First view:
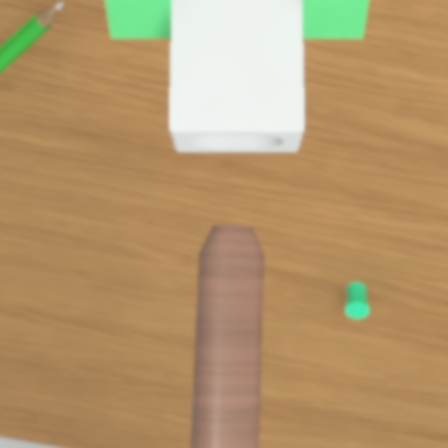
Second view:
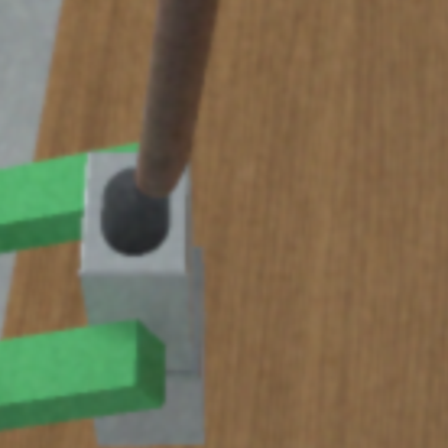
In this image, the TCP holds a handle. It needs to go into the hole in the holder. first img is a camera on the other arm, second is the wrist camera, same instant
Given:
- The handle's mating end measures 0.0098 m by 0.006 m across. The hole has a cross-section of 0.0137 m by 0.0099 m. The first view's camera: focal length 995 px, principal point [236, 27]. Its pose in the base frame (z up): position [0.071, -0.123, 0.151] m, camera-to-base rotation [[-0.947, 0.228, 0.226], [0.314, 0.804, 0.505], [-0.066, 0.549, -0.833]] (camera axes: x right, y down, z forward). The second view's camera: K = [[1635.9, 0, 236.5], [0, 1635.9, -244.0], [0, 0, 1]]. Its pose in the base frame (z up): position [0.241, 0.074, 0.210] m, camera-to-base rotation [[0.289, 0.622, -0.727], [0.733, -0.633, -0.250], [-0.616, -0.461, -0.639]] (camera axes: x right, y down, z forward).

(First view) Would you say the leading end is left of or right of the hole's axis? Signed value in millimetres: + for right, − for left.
-1
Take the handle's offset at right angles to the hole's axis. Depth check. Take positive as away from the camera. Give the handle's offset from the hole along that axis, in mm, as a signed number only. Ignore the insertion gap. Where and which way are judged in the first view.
+4
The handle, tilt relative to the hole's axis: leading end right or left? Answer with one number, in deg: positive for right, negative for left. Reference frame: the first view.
2
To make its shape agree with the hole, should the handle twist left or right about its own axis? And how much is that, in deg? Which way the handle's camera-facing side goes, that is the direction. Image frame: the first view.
Left, 22 degrees
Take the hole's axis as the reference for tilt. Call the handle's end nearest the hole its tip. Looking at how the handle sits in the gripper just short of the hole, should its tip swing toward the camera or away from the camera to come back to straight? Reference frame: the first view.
Its tip should swing 6° away from the camera.
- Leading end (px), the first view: [232, 225]
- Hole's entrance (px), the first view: [236, 142]
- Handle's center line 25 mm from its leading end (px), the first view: [226, 406]
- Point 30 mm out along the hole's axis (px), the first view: [236, 358]
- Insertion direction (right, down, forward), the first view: [0.00, -0.95, 0.31]
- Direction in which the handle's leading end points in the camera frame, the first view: [0.04, -0.98, 0.22]
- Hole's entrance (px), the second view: [136, 210]
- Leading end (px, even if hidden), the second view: [160, 177]
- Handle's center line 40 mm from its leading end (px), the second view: [183, 34]
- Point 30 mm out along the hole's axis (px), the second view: [125, 107]
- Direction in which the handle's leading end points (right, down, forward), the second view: [-0.10, 0.62, 0.78]
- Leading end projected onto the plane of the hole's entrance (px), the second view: [163, 214]
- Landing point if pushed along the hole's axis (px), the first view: [232, 147]
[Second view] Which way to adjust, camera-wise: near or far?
Far.
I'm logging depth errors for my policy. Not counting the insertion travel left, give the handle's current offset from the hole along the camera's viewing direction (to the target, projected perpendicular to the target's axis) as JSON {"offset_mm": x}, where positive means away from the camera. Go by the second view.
{"offset_mm": -1}
